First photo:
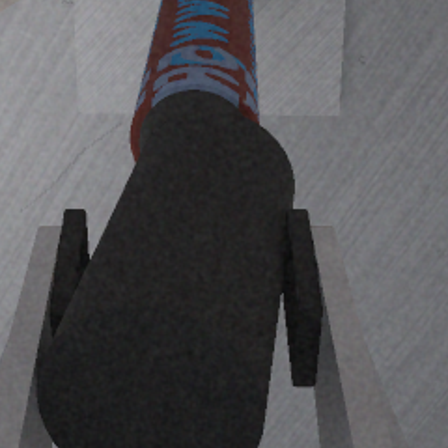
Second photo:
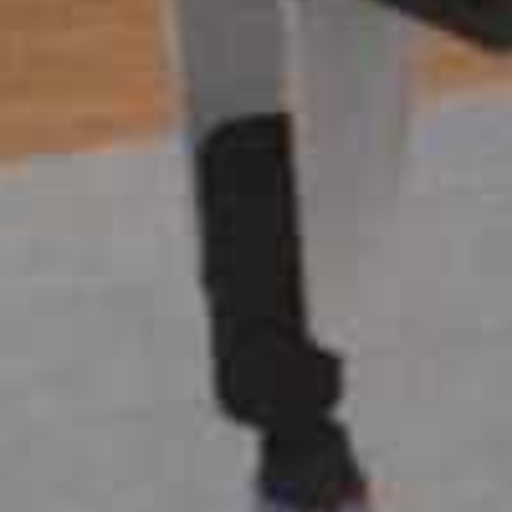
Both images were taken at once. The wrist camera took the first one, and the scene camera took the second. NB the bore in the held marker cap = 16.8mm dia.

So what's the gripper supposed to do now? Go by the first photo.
Swing the held marker cap's tail end 6 deg to the right, pivoting on its leading end. Shift the held marker cap 3.0 mm to the left and 1.4 mm further from the camera. Then push it straight on.
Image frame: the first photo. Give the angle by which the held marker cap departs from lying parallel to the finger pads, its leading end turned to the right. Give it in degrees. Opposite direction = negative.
9
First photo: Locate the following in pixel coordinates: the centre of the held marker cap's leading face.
x=214, y=183
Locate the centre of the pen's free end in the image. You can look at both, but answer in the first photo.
x=191, y=182
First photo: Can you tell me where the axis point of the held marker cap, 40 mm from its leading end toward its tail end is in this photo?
x=157, y=377
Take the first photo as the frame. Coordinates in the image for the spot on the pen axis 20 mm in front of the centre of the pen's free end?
x=184, y=261
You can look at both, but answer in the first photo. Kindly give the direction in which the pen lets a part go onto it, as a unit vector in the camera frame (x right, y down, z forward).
[0.04, -0.37, 0.93]
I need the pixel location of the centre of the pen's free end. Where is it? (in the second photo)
x=299, y=410
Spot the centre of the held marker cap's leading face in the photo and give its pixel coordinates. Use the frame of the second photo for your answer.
x=279, y=391
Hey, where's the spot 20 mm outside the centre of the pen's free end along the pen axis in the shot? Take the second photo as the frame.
x=285, y=300
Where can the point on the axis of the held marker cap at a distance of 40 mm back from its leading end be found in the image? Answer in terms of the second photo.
x=267, y=175
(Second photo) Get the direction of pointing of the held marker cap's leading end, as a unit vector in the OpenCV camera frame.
[0.03, 0.74, 0.67]
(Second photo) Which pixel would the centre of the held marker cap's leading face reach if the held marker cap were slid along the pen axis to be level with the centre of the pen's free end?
x=281, y=406
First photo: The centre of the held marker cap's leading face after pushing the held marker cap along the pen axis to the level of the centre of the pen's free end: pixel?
x=215, y=173
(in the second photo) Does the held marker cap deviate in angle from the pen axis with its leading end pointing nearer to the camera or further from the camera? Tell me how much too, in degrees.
further, 5 deg
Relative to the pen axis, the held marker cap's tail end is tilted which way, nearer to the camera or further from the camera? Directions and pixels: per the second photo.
nearer
